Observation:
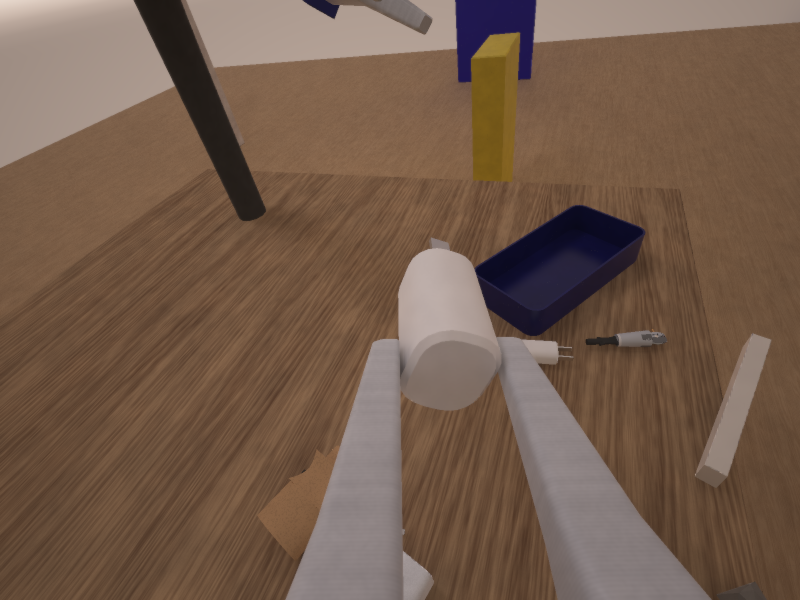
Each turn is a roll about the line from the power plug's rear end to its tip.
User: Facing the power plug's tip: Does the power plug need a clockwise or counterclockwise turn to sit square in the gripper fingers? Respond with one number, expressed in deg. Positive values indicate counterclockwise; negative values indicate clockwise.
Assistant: -20
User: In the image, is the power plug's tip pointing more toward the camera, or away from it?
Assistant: away
